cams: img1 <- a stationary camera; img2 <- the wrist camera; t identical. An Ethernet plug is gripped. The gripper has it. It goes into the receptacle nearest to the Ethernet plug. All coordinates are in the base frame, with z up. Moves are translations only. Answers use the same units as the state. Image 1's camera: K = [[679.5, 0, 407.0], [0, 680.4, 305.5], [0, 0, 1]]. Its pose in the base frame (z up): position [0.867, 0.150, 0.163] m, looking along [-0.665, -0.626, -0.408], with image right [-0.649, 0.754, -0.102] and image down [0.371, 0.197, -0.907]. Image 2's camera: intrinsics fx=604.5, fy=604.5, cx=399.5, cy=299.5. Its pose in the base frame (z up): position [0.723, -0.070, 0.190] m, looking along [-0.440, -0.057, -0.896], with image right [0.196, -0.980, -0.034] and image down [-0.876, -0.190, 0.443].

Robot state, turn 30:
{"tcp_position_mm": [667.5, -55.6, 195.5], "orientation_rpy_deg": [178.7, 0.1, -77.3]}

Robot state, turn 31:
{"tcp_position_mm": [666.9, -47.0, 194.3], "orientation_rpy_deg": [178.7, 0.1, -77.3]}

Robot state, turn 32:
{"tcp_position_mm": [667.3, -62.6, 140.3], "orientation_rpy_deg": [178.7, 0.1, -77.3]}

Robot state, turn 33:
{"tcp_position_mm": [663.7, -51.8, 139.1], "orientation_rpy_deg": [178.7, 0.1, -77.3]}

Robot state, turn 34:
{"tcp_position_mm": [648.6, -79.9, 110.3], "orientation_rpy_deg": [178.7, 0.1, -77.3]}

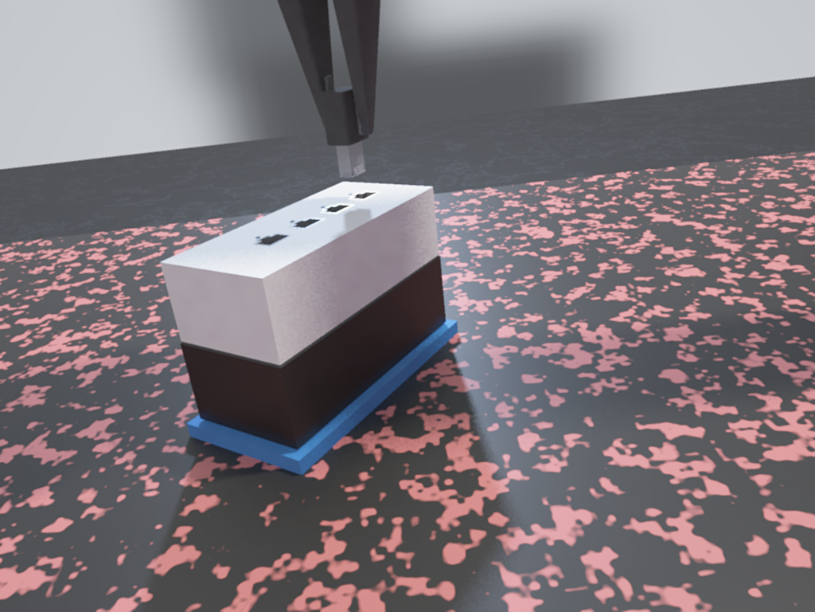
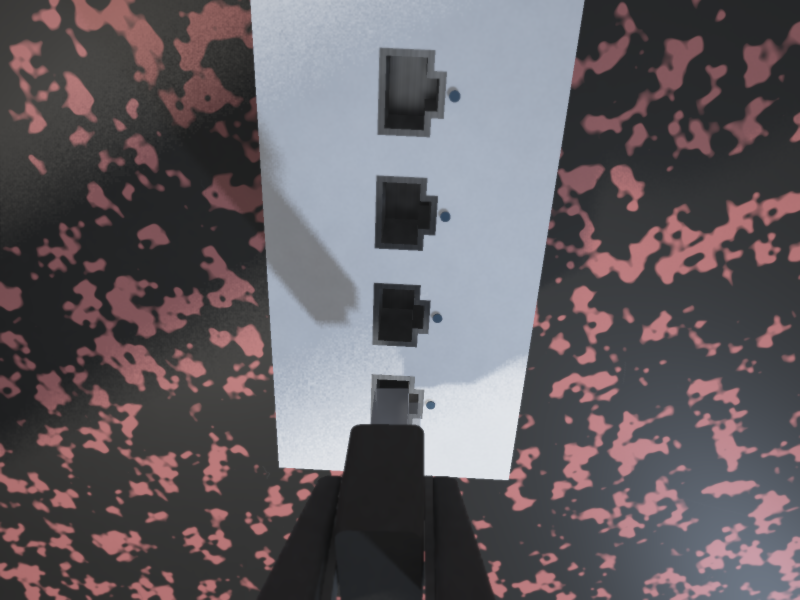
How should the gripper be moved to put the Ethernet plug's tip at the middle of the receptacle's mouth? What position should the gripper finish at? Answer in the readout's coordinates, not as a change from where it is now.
[642.1, -80.4, 98.3]
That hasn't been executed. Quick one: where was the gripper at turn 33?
[663.7, -51.8, 139.1]
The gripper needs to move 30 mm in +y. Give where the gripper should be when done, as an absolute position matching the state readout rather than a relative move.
[648.6, -49.9, 110.3]
